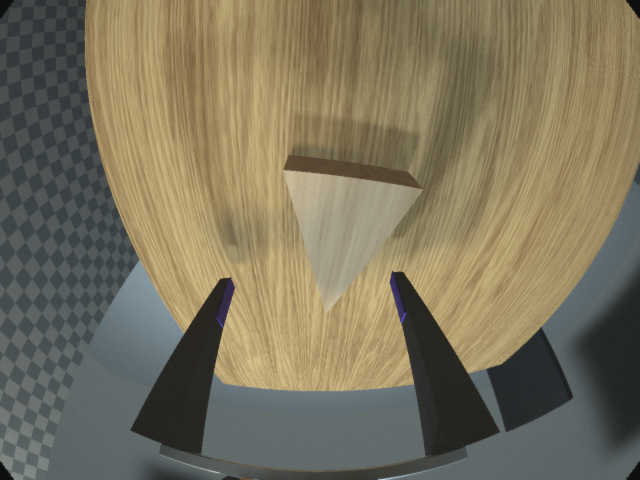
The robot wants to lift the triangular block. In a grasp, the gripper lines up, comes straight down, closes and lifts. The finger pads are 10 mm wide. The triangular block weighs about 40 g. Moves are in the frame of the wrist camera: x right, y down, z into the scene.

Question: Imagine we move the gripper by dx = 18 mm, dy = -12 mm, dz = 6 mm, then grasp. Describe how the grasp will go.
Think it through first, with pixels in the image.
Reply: Open fingertips: (262, 263) and (414, 256)
Their height above the table: 8 mm
Way in: clear.
The fingers overlap it by 14 mm from their tips.
Width at the pads: 27 mm
Once gripped, the pads press on it about 20° from head-on.
Weight: about 40 g
Center of mass: (342, 225), 28 mm horizontally from the middle of where it's gripped
The pads can hold that.
Answer: It's held firmly, and lifts cleanly.

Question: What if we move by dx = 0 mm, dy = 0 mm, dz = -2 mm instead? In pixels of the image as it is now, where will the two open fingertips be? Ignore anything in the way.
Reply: (232, 282) and (391, 277)

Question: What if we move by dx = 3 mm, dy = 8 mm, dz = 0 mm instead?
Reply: (238, 295) and (395, 290)
